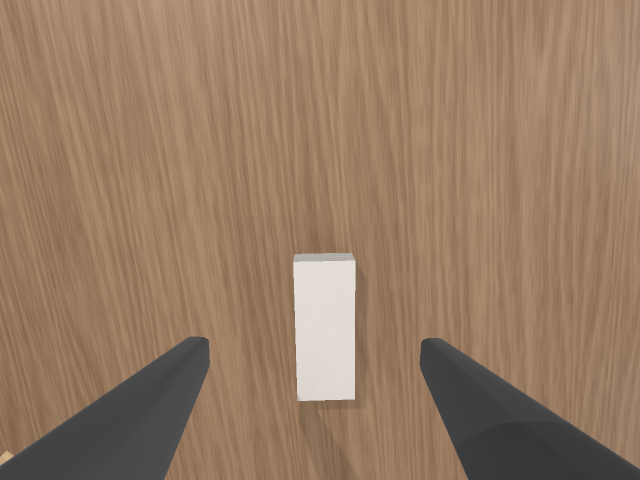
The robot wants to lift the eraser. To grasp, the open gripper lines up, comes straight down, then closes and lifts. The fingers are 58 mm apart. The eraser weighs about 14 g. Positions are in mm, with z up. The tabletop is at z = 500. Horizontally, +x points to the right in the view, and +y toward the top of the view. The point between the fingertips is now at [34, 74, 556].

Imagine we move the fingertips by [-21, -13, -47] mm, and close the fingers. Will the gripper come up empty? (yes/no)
yes

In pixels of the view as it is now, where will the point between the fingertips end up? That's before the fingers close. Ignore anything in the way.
[261, 325]

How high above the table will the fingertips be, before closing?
8 mm
